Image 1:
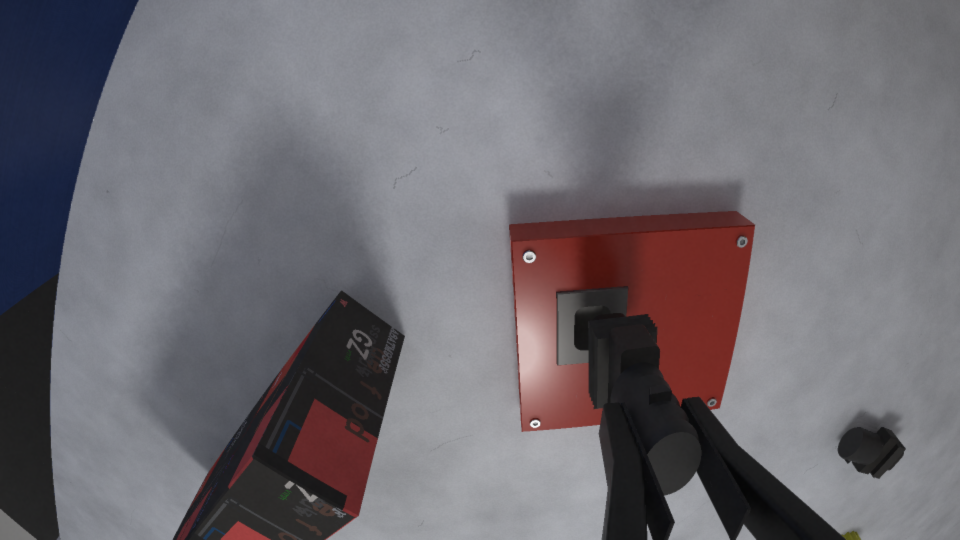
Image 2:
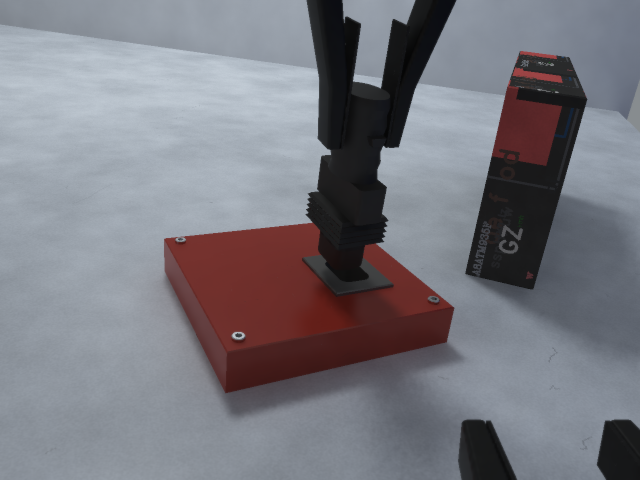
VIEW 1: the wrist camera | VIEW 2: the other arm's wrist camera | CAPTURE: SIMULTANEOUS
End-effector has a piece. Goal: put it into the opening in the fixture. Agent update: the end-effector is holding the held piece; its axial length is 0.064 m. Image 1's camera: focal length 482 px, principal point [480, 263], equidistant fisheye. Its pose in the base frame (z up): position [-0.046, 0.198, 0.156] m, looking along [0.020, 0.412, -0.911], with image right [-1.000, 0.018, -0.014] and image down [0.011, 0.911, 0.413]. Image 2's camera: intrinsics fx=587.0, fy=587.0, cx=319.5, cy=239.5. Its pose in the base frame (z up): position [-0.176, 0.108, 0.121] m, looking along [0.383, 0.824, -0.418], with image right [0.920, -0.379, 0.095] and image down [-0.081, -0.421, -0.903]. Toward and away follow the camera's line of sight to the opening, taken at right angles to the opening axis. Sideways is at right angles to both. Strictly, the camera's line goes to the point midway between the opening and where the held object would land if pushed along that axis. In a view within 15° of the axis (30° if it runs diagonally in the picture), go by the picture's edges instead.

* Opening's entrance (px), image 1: [592, 328]
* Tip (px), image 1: [608, 336]
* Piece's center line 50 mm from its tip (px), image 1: [653, 428]
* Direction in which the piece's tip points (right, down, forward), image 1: [0.00, -0.33, 0.95]
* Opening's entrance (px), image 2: [346, 269]
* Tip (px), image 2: [339, 257]
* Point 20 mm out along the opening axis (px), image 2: [352, 222]
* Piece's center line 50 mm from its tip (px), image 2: [358, 131]
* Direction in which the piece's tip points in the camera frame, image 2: [-0.12, 0.86, 0.50]
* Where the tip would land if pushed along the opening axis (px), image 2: [337, 272]
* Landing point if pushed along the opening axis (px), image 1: [604, 326]
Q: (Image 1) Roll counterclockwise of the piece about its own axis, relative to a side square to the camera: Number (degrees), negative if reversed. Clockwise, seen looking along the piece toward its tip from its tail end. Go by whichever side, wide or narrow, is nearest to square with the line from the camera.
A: -24
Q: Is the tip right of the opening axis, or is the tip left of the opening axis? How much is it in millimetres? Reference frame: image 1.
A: Right, 4.3 mm
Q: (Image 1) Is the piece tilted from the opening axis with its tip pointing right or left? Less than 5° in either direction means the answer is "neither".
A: neither
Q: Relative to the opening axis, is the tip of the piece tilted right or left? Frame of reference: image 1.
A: Left
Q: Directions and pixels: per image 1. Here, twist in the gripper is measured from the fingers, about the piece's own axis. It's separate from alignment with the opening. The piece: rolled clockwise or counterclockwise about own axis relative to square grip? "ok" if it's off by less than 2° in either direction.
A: Counterclockwise
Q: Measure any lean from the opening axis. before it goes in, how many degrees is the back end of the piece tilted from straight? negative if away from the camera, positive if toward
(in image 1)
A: +5°
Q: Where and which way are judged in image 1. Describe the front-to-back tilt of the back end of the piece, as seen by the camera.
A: Leaning toward the camera
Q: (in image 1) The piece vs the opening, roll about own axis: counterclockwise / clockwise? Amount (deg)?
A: Counterclockwise, 1°
